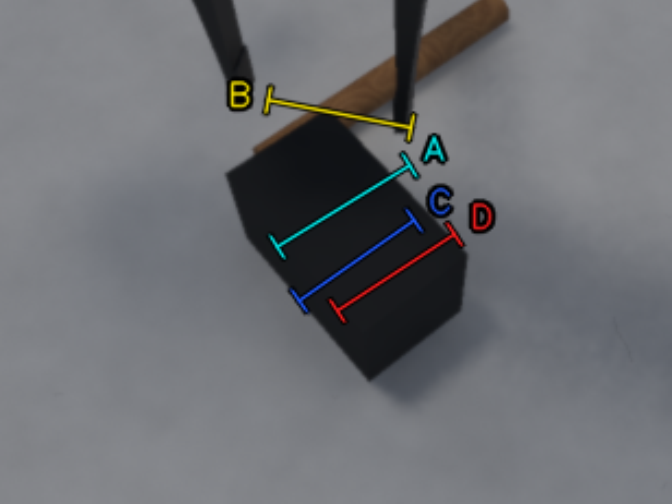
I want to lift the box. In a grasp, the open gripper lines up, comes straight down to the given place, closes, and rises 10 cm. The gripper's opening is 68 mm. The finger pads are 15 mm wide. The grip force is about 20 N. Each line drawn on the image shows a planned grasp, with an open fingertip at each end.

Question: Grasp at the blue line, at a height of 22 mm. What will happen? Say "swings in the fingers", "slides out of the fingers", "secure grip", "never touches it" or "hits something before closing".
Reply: secure grip
